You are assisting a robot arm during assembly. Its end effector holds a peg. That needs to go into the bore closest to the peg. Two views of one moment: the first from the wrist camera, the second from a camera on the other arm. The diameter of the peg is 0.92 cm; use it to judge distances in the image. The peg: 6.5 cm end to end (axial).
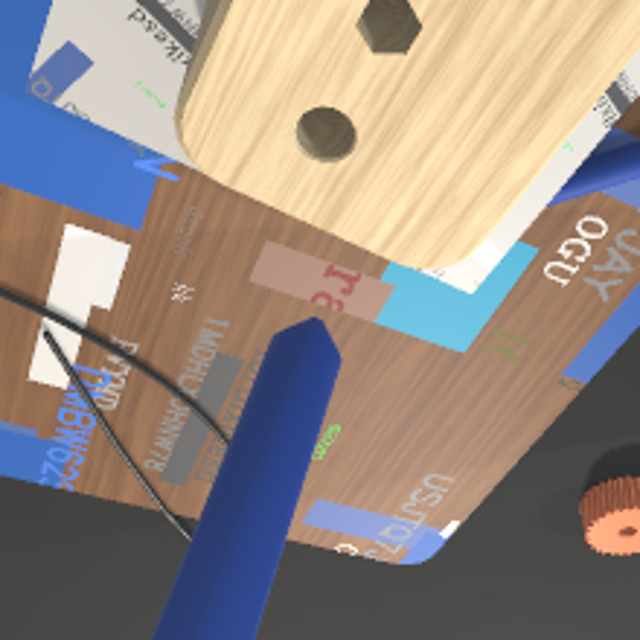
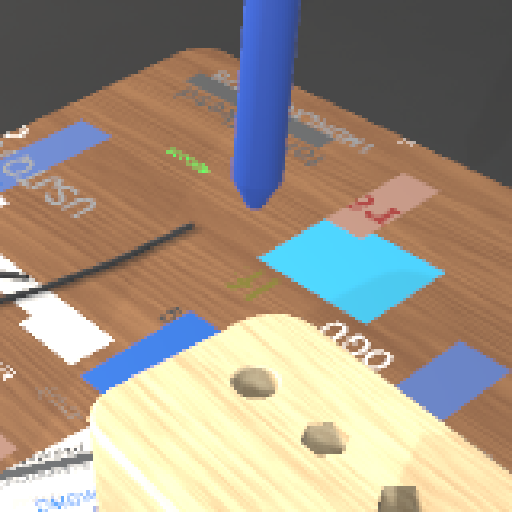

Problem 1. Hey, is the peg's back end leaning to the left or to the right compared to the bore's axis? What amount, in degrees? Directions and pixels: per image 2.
3.5° right

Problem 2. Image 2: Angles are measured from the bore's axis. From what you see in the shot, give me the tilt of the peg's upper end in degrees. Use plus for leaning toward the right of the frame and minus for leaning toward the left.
3.5°

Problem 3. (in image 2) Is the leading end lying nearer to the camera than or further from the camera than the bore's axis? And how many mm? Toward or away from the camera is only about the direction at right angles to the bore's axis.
0 mm

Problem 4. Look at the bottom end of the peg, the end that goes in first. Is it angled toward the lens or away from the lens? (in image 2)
toward
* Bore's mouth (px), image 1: (325, 135)
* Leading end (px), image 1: (315, 325)
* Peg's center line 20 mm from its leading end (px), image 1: (273, 443)
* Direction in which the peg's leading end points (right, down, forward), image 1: [0.13, -0.74, 0.66]
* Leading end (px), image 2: (254, 206)
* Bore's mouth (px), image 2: (255, 381)
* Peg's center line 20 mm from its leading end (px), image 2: (263, 101)
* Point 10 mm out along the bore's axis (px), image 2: (256, 344)
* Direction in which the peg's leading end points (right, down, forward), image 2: [0.00, 0.85, 0.52]
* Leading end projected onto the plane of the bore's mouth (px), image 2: (251, 382)
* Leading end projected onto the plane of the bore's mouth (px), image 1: (329, 138)
